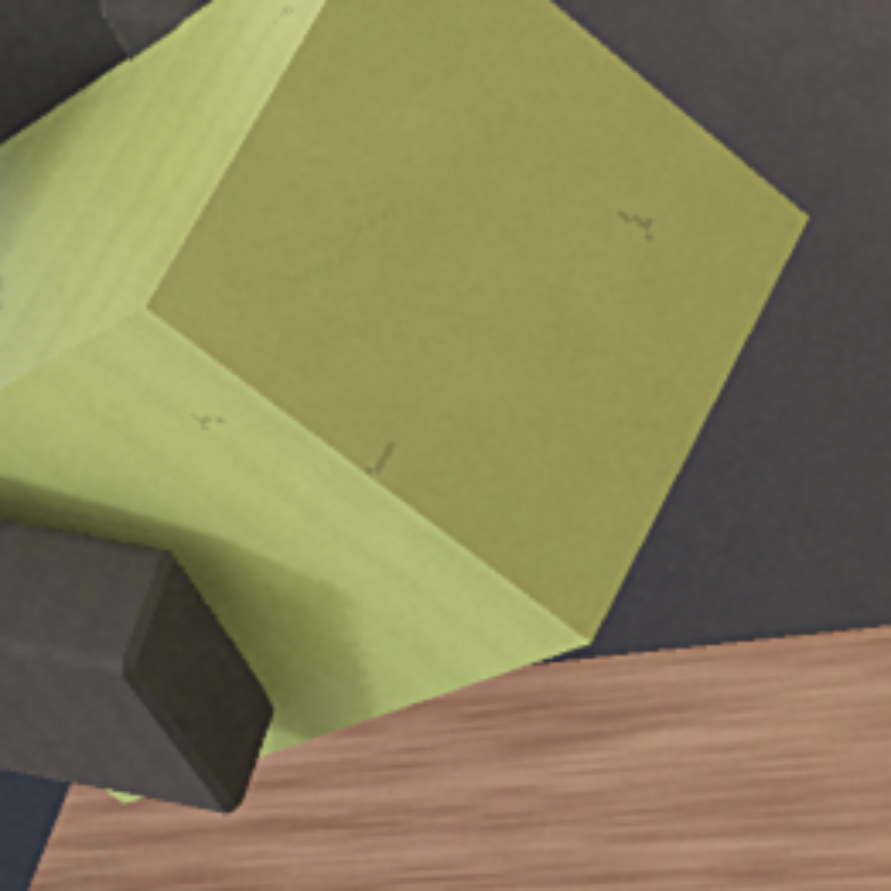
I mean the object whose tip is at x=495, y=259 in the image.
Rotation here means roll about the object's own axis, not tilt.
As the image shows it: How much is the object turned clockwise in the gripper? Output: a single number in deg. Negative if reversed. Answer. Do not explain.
9.3
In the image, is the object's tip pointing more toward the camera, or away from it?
toward
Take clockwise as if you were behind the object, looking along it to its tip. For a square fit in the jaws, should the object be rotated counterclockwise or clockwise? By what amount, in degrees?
clockwise, 9.3°
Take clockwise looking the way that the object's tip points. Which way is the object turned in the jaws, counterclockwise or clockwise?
counterclockwise
